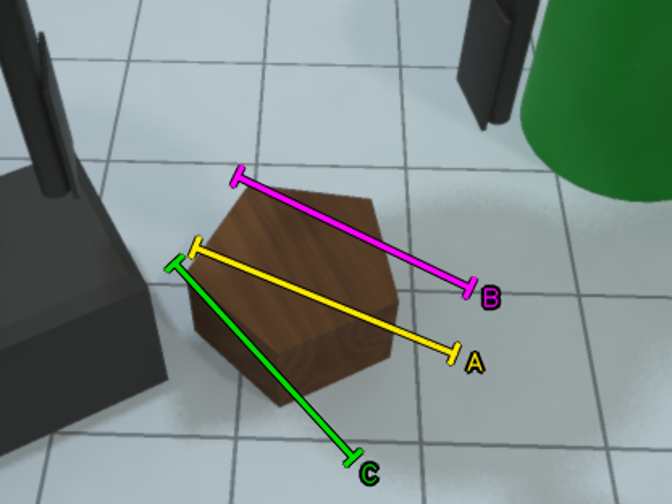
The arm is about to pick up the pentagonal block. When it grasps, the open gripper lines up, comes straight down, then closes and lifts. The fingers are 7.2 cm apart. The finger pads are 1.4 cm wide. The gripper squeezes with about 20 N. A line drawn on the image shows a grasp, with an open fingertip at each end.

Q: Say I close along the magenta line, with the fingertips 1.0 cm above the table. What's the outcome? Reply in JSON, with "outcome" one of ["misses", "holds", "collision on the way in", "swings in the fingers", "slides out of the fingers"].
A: {"outcome": "slides out of the fingers"}
